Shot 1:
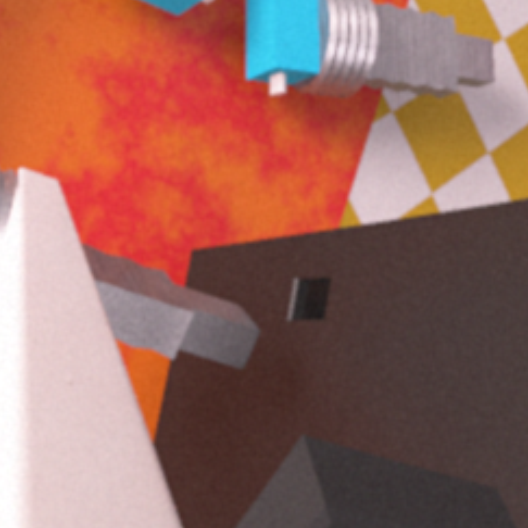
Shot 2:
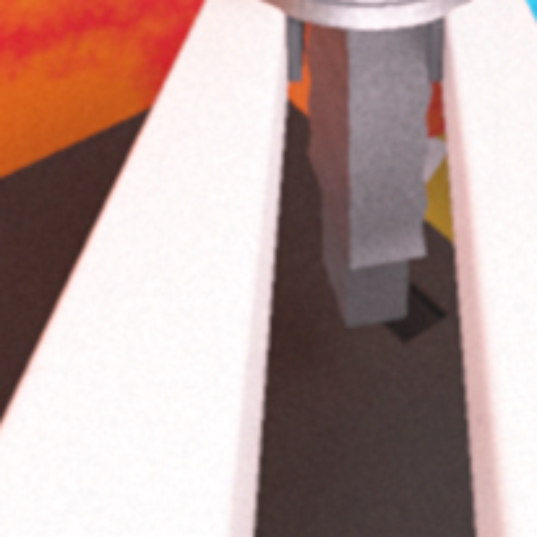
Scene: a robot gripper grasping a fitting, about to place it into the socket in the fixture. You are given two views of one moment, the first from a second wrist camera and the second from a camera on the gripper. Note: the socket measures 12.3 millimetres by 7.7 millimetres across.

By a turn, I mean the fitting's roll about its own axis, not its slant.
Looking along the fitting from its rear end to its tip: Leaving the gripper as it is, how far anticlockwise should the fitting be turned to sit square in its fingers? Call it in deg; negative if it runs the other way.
-14
